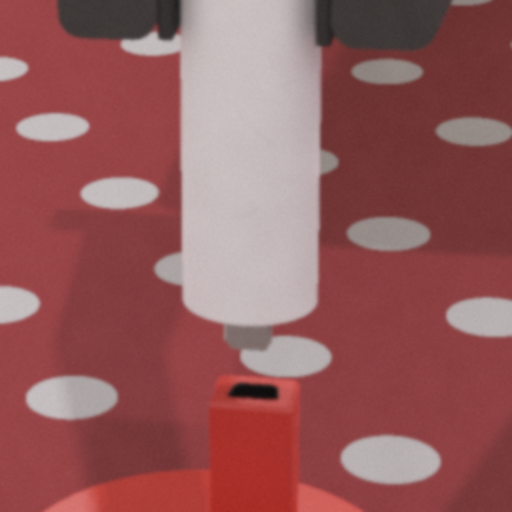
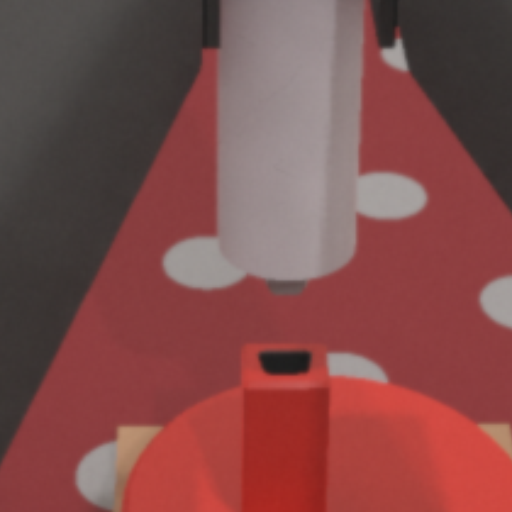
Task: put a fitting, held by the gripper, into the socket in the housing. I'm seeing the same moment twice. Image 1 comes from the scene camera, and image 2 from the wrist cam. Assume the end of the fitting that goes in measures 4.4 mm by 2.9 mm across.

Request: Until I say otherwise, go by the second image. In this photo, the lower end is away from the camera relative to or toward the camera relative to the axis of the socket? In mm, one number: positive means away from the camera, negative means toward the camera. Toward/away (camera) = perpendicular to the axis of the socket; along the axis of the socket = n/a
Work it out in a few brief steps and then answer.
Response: The second image: lower end at x=286, y=287, socket at x=285, y=362
The first image: lower end at x=249, y=345, socket at x=254, y=390
Let g be the gap along the axis, d the offset away from the second image's camera, and s the offset to the right in the second image
s ≈ -0.1 mm
In the second image it looks 6.6 mm out along the axis: 0.79 g + 0.62 d = 6.6
In the first image it looks 4.3 mm out along the axis: 0.89 g - 0.46 d + 0.09 s = 4.3
Solving: g = 6.2 mm, d = 2.7 mm
=> 2.7
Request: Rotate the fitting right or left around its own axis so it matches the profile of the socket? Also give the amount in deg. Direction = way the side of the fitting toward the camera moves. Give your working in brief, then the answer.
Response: Across its lower end, its midline runs from x=268, y=287 to x=303, y=287
Matched to the socket, that would run from x=268, y=287 to x=303, y=287
So it's rolled about 0°
=> 0 degrees
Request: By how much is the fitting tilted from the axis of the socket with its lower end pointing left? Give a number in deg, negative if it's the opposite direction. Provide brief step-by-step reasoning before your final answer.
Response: Lower end at x=286, y=287
20 mm back along its center line: x=289, y=96
If it were straight, that would be at x=289, y=96
The difference has a component of 0.0 px left
At about 11.57 px/mm, that's 0.0 / 11.57 = 0.0 mm
Its top leans asin(0.0 / 20) = 0° that way
=> 0
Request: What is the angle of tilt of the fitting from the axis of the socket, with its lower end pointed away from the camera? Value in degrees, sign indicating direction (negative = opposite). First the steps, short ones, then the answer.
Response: If it were straight, the fitting would be seen about 54° from end-on
It's seen about 54° from end-on
Its top leans 54 - 54 = 0°
=> 0
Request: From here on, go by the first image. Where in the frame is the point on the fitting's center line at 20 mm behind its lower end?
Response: x=250, y=146
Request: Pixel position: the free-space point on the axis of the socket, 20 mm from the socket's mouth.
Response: x=255, y=198
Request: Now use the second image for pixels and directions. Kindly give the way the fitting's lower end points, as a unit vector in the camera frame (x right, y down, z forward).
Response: [0.01, 0.91, 0.42]
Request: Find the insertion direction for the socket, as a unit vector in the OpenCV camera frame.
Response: [0.01, 0.91, 0.42]
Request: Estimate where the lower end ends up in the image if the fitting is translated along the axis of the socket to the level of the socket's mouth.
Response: x=285, y=343
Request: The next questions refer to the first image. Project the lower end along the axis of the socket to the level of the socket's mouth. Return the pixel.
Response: x=249, y=404
